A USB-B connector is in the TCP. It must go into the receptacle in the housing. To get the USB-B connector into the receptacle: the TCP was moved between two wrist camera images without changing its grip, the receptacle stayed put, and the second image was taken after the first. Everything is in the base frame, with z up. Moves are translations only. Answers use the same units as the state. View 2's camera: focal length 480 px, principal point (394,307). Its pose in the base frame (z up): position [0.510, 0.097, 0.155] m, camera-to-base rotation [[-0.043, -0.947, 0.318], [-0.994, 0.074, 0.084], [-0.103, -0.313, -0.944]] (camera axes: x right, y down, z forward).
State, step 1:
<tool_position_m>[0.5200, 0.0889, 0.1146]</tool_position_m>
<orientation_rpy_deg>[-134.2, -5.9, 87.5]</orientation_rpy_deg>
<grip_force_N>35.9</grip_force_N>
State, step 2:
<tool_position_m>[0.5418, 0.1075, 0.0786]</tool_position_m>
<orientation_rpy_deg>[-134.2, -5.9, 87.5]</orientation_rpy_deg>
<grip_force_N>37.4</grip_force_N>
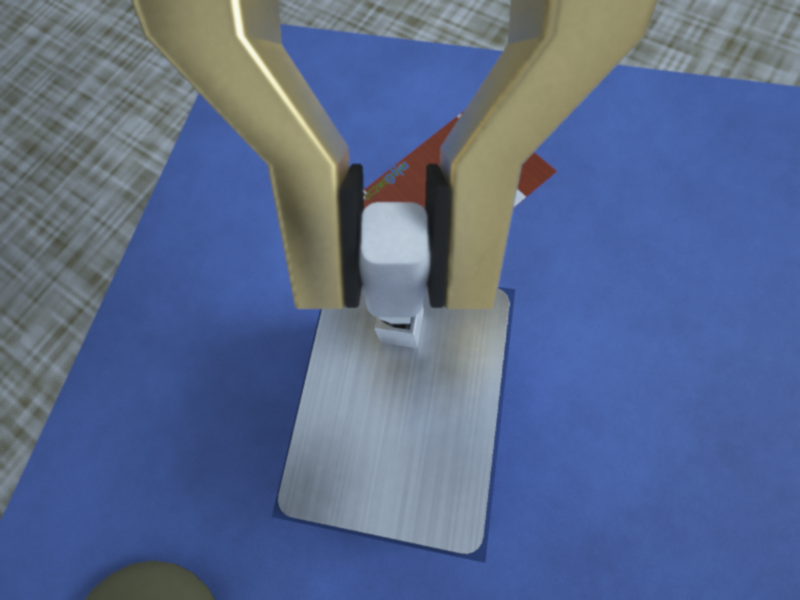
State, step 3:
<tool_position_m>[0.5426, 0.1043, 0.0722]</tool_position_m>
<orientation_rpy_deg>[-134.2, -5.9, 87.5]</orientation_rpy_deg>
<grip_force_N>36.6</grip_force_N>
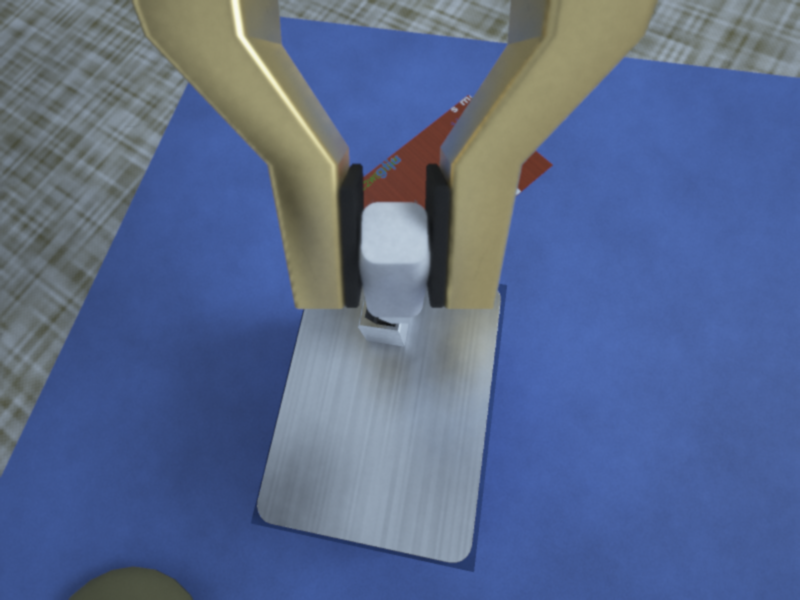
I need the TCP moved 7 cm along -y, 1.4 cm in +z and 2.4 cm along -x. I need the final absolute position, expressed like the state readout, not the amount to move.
[0.5186, 0.0343, 0.0862]

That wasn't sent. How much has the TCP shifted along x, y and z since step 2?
[0.0008, -0.0032, -0.0064]
